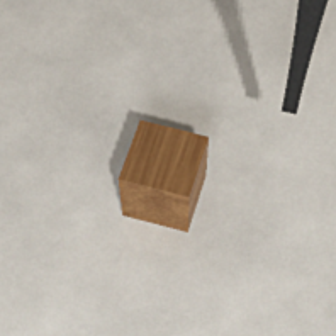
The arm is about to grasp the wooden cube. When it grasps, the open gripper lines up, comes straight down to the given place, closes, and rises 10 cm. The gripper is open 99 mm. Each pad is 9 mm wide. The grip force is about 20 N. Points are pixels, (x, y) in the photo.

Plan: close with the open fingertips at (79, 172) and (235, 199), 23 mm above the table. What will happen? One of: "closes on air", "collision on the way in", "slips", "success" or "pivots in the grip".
success
